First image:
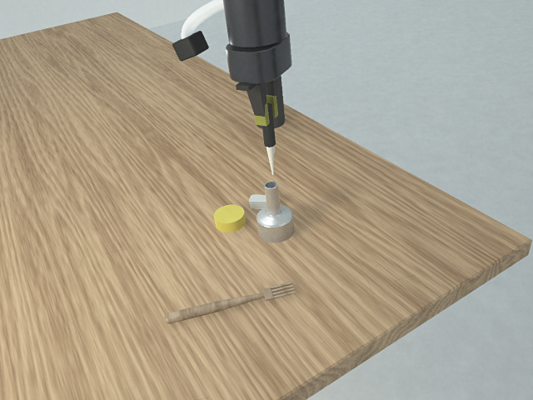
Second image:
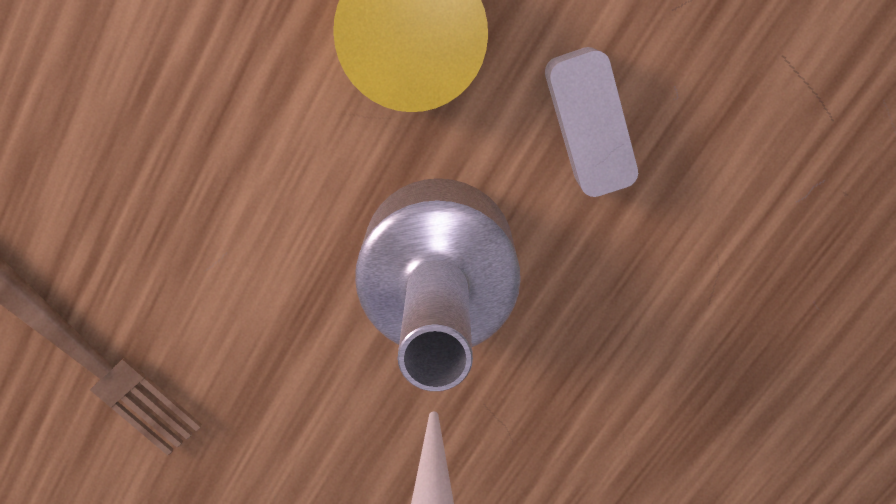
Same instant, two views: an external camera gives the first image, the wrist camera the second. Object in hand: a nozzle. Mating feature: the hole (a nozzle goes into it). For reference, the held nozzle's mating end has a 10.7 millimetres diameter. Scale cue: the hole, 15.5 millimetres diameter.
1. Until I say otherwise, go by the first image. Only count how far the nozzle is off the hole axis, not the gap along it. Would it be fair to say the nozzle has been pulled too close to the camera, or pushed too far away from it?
pulled
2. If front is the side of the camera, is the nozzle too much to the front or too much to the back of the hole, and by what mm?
Too much to the front, 2.8 mm.
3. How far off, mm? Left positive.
-4.5 mm
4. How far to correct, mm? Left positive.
4.5 mm
